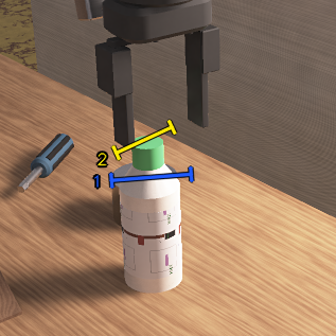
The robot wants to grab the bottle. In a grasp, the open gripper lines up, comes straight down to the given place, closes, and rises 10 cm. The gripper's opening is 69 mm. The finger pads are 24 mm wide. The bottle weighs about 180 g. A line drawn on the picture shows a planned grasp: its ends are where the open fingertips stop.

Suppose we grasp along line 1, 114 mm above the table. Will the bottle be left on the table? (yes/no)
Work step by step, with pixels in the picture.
Open fingertips: (111, 180) and (191, 174)
Way in: clear.
The fingers overlap it by 24 mm from their tips.
They meet a corner or a slope.
That's too steep for friction to hold.
Answer: yes
